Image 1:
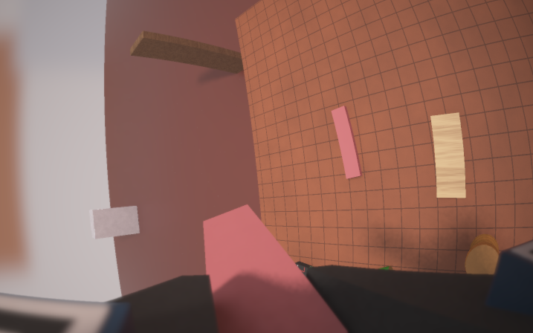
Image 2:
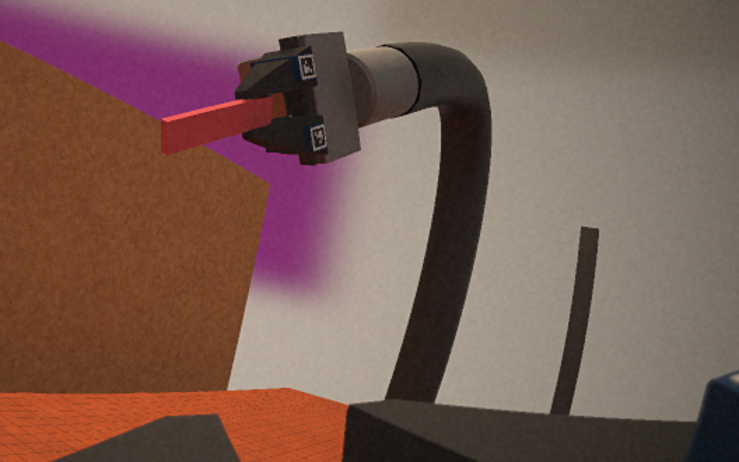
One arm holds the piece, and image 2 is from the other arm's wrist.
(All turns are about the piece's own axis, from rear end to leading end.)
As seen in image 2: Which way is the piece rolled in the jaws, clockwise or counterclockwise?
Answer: Clockwise

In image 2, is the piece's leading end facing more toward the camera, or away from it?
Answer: Toward
